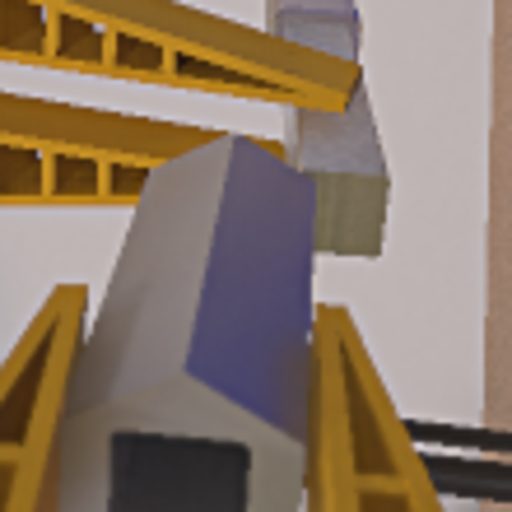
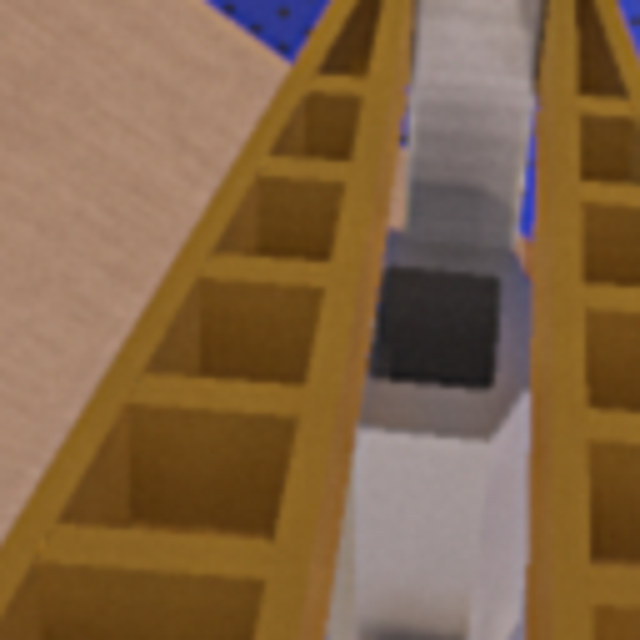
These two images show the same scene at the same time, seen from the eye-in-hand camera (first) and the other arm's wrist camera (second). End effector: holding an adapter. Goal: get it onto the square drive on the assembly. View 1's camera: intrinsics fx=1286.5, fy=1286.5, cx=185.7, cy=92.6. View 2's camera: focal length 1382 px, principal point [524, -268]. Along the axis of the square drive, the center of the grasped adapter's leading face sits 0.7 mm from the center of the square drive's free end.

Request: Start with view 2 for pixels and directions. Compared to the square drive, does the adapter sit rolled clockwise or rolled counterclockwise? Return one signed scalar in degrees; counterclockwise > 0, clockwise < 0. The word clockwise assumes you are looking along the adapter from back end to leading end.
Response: 1.4
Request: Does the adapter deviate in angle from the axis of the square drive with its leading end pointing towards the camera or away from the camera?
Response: away
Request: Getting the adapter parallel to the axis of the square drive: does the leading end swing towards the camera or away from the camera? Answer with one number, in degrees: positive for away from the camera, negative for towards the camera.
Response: -3.8
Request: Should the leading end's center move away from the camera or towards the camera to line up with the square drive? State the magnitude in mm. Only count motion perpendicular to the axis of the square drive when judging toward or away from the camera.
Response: 11.5 mm away
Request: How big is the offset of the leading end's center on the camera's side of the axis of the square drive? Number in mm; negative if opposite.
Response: 11.5
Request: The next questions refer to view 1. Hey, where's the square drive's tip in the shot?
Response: [340, 214]
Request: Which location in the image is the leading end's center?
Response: [230, 219]
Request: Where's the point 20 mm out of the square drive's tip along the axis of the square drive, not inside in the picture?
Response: [355, 305]
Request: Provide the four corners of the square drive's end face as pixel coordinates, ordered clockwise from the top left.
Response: [299, 169], [391, 176], [380, 258], [291, 251]
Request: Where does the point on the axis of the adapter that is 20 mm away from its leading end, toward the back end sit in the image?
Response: [213, 309]
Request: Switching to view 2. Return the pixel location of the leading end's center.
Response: [437, 325]
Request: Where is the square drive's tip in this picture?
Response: [463, 193]
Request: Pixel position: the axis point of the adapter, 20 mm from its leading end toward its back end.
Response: [427, 461]
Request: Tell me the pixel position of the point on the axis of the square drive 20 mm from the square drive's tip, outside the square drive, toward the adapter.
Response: [453, 317]
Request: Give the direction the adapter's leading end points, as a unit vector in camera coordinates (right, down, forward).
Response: [0.08, -0.82, -0.56]
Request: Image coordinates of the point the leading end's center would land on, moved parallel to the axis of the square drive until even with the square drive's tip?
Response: [437, 321]
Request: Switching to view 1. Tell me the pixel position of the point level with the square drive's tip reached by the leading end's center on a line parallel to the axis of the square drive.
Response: [230, 216]
